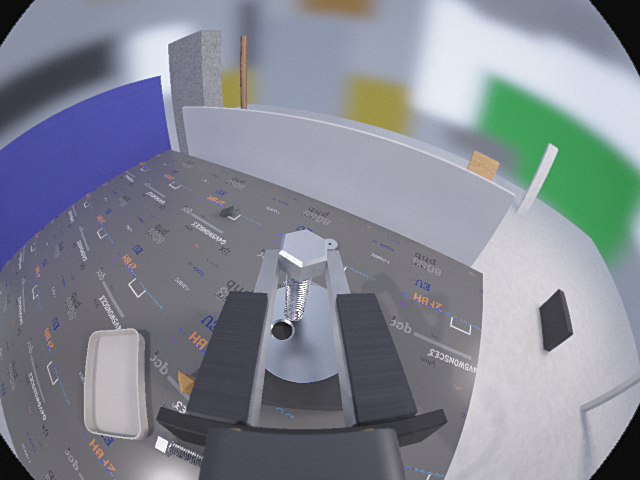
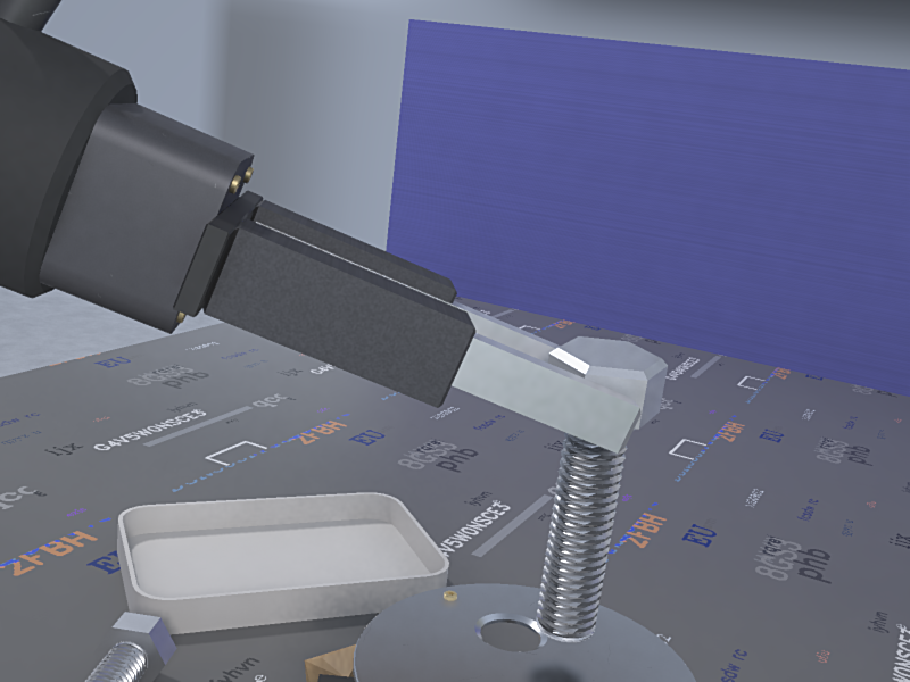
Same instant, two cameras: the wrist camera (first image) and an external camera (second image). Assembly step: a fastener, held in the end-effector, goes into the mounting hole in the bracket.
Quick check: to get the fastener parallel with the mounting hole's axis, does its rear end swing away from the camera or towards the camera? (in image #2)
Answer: away
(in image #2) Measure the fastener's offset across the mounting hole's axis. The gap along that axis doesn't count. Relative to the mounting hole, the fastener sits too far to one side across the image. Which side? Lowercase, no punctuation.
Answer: right
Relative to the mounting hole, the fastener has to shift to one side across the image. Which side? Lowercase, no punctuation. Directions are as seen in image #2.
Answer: left
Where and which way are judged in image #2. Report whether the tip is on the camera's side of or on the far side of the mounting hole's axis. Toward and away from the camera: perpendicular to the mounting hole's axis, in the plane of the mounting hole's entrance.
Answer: camera's side
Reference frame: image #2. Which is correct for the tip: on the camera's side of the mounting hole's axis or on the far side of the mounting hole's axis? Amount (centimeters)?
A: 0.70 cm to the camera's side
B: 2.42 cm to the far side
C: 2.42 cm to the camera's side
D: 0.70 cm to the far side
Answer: A
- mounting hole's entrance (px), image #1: (282, 329)
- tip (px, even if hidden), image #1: (293, 312)
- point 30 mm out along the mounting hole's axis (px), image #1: (280, 316)
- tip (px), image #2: (564, 626)
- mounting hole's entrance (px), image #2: (511, 631)
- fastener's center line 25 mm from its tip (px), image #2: (575, 559)
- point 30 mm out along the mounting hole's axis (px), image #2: (522, 551)
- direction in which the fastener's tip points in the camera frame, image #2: [-0.11, 0.95, 0.31]
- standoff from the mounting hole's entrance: 0.95 cm
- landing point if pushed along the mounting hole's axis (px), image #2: (560, 652)
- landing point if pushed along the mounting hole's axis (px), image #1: (293, 317)
